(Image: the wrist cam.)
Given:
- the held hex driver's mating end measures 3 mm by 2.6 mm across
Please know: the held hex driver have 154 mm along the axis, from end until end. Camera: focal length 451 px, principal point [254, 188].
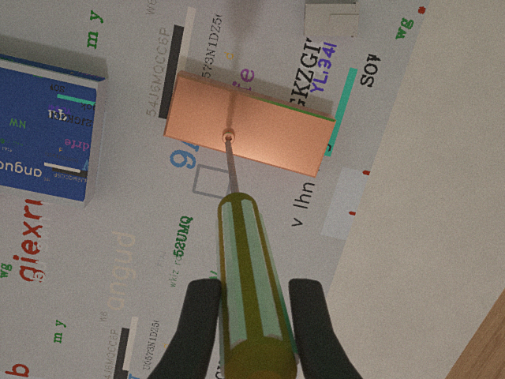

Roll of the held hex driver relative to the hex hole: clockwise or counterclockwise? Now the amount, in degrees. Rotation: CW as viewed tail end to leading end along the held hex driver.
Can't tell exactly from this view: somewhere between 10.0 deg clockwise and 31.0 deg counterclockwise. I'd look again from closer, or from another side.
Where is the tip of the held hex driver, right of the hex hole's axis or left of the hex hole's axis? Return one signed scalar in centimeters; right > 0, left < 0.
0.00
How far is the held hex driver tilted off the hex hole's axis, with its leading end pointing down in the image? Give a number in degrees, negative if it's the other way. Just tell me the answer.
-1.2
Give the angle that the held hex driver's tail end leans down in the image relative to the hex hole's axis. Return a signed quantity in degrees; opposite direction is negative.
1.2
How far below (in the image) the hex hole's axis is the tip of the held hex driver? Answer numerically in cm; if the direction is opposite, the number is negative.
0.00
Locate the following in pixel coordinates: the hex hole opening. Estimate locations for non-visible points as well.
[228, 138]
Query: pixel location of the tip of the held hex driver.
[227, 142]
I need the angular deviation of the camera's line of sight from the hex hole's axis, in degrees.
14.2 deg
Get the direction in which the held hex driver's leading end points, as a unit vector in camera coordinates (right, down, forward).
[-0.09, -0.37, 0.93]
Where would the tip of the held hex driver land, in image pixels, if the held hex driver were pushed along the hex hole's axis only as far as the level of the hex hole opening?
[228, 138]
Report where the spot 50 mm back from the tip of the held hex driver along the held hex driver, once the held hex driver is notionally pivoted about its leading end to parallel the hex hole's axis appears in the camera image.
[224, 175]
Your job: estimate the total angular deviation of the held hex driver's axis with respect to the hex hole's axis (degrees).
4.1 deg
